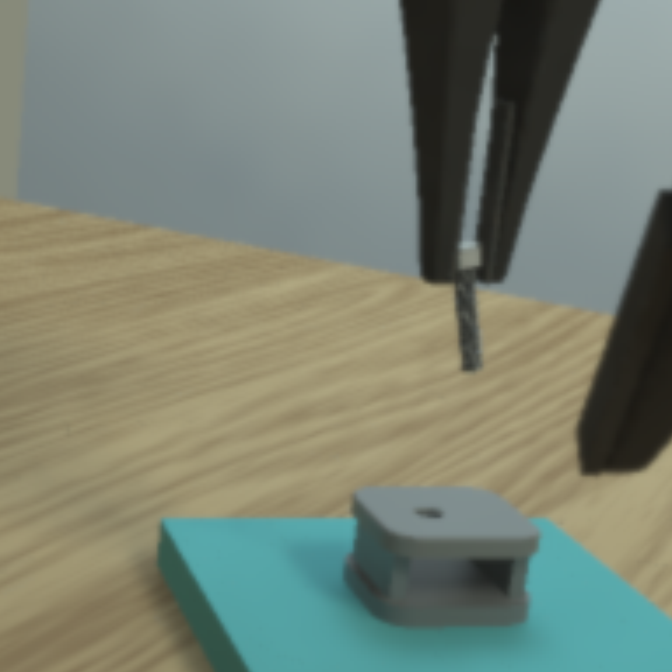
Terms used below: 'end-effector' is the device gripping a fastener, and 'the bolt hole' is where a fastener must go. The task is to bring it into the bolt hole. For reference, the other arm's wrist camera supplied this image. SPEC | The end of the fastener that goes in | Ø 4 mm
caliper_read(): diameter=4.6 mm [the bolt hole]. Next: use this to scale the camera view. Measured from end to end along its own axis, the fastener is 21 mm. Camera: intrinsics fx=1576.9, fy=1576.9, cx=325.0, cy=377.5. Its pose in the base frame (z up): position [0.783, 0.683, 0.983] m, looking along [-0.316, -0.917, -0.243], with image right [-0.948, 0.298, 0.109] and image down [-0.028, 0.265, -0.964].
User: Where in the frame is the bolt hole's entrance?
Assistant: [428, 512]
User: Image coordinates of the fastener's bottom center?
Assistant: [472, 369]
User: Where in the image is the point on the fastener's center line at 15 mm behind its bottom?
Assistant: [464, 282]
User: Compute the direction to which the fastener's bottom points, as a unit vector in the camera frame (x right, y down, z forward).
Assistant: [0.11, 0.96, 0.26]
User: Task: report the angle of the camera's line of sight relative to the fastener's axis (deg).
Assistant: 75
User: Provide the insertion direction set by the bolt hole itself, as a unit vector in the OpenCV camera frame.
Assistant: [-0.11, 0.96, 0.24]
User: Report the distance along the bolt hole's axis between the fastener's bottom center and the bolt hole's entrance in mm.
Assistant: 28 mm
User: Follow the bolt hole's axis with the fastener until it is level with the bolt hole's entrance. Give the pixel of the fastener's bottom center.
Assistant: [450, 526]
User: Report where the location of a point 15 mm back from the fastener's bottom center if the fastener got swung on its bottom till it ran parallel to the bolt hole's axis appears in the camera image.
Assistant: [484, 282]
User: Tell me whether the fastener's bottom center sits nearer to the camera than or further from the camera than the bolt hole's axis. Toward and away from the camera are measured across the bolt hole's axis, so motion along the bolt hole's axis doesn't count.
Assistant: Nearer
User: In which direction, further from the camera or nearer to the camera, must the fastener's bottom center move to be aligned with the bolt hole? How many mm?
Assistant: 6 mm further
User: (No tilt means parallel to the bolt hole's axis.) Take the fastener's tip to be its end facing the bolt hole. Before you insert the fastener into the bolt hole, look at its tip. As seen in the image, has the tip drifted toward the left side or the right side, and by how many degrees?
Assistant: The right side, 13 degrees
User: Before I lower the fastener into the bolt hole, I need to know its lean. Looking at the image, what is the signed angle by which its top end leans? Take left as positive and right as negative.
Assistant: 13°
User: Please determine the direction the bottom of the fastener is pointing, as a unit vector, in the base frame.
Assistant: [-0.22, 0.05, -0.98]
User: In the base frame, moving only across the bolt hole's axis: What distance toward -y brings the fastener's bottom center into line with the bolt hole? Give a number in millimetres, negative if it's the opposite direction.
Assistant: 7
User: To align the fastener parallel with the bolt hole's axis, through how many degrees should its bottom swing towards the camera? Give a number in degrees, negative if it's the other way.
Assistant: 2
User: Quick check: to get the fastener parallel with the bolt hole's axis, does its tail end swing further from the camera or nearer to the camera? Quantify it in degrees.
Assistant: 2 deg further
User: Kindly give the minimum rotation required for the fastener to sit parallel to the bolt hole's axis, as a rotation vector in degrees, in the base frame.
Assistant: [-3, -12, 0]
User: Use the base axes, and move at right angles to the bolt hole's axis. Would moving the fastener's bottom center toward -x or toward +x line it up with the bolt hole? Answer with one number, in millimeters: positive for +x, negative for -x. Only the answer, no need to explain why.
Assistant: 1
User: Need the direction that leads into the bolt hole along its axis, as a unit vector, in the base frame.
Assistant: [0.00, 0.00, -1.00]
